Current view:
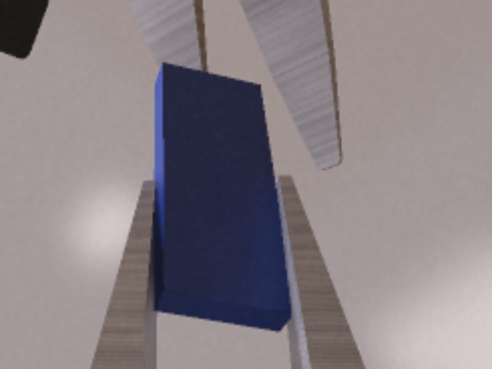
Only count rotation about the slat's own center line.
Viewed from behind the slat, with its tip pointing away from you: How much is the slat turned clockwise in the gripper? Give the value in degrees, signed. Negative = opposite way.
+21
